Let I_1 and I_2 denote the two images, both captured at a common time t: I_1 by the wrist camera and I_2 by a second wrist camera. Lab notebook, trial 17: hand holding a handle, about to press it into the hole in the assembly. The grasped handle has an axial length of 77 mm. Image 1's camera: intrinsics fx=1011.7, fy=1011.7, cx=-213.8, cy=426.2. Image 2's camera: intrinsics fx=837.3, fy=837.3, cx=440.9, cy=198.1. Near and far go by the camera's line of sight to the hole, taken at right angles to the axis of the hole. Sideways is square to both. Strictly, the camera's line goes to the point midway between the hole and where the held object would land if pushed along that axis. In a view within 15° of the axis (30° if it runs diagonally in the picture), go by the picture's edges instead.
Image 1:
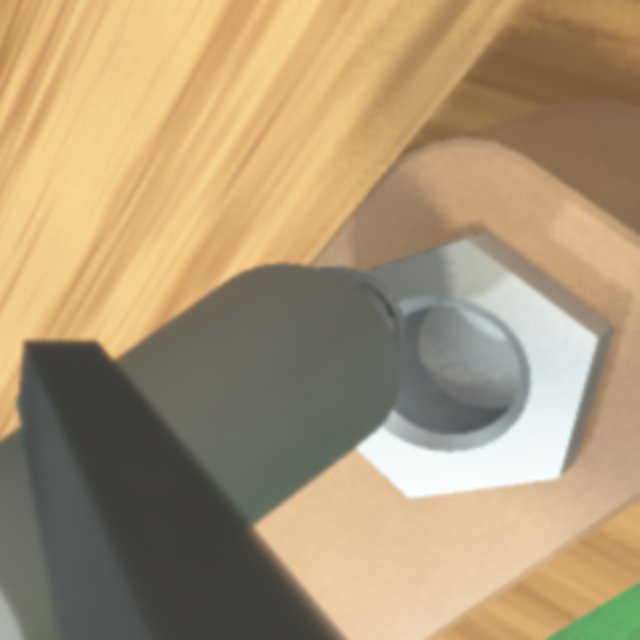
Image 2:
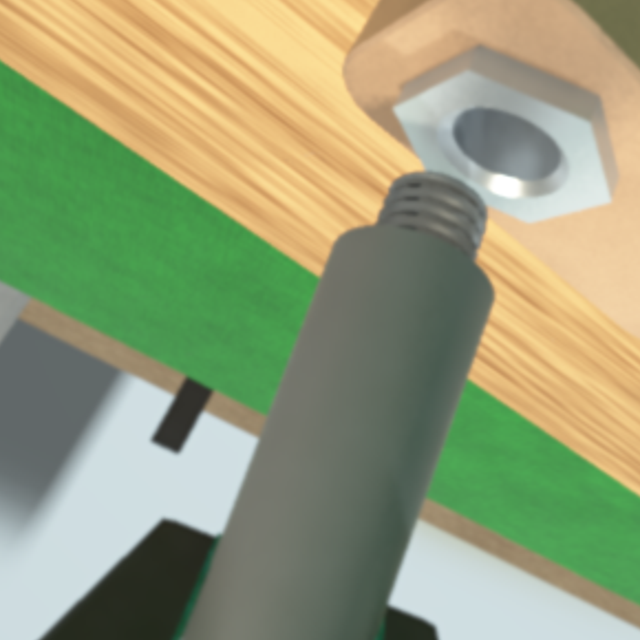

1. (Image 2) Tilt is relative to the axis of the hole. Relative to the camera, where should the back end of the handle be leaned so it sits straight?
Away from the camera
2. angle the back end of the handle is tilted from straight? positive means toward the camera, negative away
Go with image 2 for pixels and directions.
+6°
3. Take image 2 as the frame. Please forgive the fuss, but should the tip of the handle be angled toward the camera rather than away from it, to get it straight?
Yes
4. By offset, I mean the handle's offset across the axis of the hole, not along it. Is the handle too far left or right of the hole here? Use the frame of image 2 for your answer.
left
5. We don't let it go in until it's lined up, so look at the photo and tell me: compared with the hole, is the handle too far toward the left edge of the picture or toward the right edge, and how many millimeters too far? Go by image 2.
Toward the left edge, 5.5 mm
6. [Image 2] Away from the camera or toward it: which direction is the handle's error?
Away from the camera.
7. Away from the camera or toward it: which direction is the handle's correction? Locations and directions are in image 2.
Toward the camera.
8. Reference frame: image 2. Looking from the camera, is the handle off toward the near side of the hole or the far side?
Far side
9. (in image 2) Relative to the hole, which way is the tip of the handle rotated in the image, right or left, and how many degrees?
Left, 4 degrees
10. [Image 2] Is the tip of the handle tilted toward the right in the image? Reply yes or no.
no
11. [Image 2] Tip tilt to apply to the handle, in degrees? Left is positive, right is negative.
-4°
